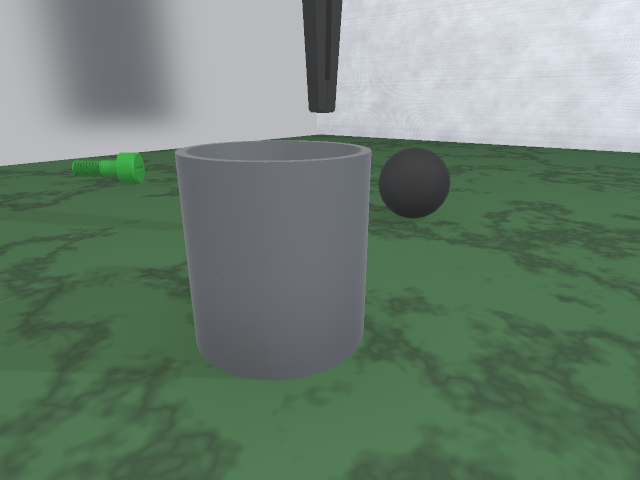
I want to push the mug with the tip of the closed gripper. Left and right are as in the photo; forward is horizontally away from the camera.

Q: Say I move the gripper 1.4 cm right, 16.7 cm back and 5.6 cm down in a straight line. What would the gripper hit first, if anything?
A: The mug
